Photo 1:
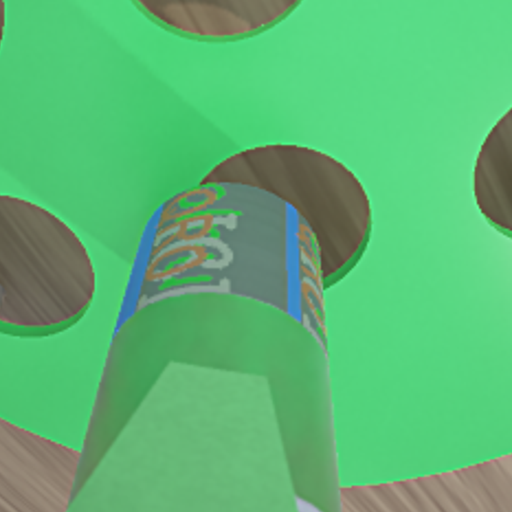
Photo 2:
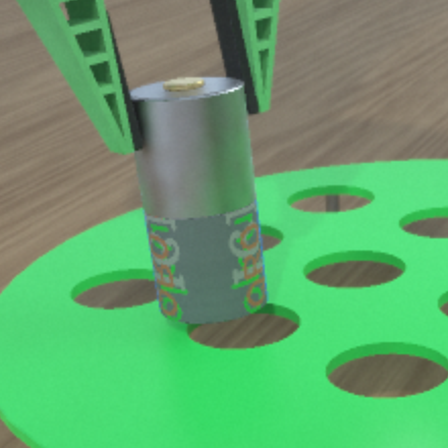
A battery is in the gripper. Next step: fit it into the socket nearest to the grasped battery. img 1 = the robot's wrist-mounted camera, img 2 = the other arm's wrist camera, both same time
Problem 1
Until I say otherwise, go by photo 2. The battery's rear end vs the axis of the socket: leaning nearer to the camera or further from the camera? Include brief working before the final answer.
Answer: If it were straight, the battery would be seen about 68° from end-on
It's seen about 70° from end-on
Its rear end leans 70 - 68 = 2° further from the camera, so its tip points nearer to the camera
Final answer: Further
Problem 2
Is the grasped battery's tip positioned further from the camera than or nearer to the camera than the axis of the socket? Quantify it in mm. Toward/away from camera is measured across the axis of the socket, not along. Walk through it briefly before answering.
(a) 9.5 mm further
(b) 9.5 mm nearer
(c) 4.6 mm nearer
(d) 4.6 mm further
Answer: Photo 2: tip at (214, 304), socket at (243, 324)
Photo 1: tip at (229, 260), socket at (279, 227)
Let g be the gap along the axis, d the offset away from photo 2's camera, and s the offset to the right in photo 2
s ≈ -6.4 mm
In photo 2 it looks 5.3 mm out along the axis: 0.92 g + 0.4 d + 0.01 s = 5.3
In photo 1 it looks -7.5 mm across the axis (right is positive): -0.8 d + 0.6 s = -7.5
Solving: g = 3.8 mm, d = 4.6 mm
Final answer: d
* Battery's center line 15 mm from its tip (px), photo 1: (222, 326)
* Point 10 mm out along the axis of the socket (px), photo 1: (283, 267)
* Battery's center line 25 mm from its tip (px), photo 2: (200, 201)
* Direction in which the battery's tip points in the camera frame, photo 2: [0.08, 0.87, 0.49]
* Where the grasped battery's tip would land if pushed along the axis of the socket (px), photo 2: (216, 319)
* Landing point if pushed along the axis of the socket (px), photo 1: (229, 245)
